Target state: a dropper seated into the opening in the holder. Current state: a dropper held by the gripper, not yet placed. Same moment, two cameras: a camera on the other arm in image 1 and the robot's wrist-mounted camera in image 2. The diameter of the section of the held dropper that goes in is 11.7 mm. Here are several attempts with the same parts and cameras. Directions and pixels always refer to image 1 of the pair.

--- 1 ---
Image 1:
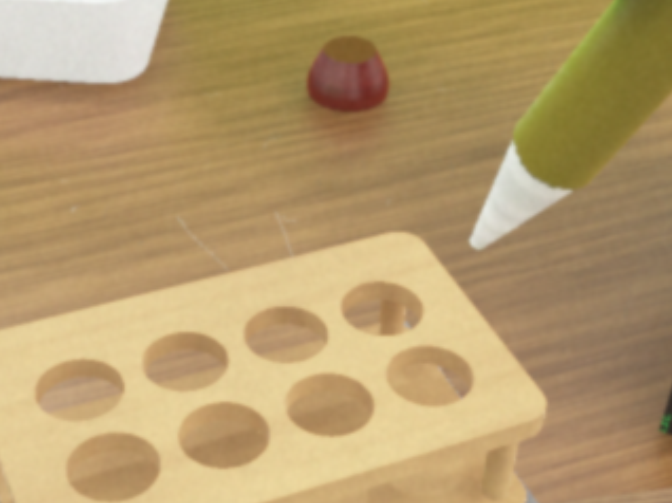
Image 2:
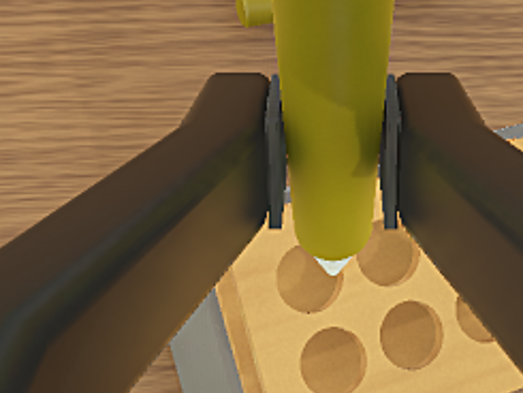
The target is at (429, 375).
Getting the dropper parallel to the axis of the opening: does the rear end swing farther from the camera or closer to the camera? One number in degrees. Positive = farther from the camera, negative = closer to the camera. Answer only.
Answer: 14.5
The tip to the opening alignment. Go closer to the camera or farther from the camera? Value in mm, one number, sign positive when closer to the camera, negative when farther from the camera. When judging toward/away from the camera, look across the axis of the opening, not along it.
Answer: -1
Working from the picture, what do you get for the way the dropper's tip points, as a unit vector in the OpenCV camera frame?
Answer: [-0.33, 0.44, 0.84]
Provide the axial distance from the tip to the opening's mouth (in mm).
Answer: 30

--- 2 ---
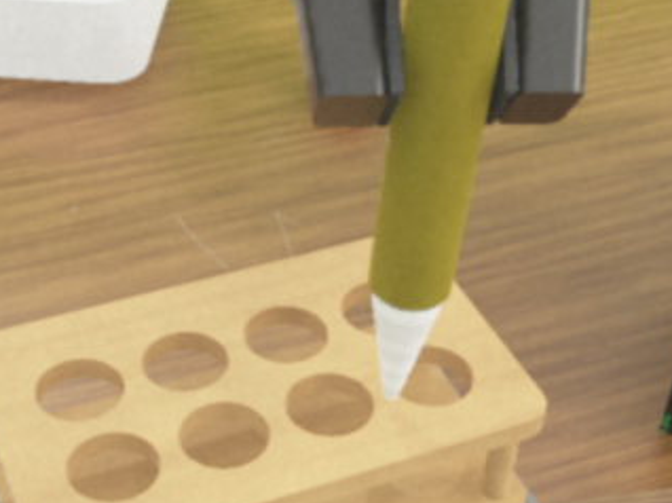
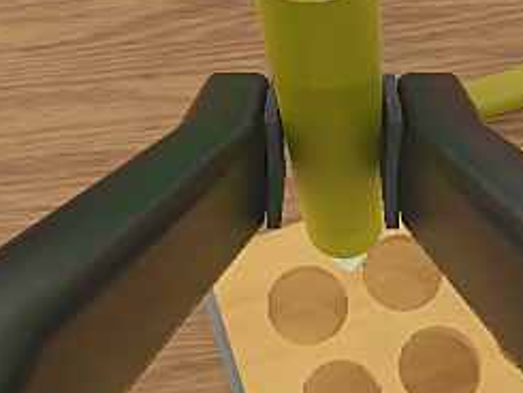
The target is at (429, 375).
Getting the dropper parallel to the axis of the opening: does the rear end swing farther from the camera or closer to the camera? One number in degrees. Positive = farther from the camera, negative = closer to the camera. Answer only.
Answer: -0.7
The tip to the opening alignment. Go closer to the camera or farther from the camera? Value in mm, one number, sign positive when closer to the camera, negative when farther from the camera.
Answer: -8
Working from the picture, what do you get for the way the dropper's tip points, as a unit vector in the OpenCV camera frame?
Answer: [-0.07, 0.72, 0.69]
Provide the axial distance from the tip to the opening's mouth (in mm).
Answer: 2
